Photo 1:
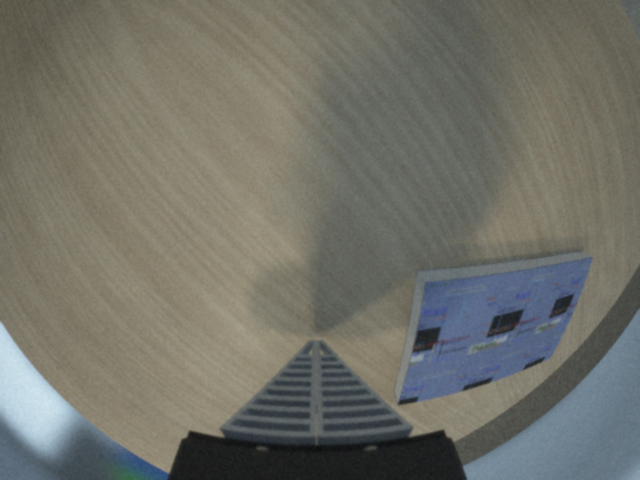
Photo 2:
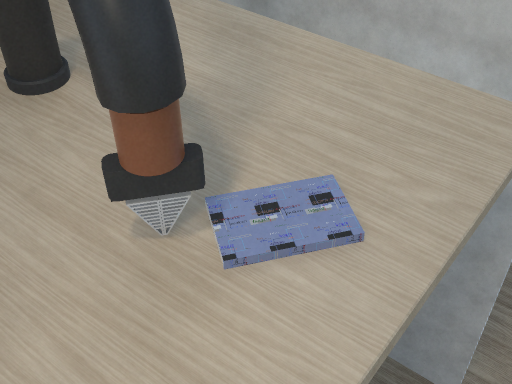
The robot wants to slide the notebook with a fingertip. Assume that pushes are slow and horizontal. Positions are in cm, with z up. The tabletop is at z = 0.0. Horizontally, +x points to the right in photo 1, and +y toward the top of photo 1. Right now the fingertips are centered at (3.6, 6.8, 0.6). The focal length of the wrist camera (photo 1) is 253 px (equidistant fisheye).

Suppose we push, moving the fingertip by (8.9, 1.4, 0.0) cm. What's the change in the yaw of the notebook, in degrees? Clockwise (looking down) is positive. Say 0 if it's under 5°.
9

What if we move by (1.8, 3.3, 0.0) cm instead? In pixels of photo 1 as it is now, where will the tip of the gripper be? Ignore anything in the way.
(353, 290)
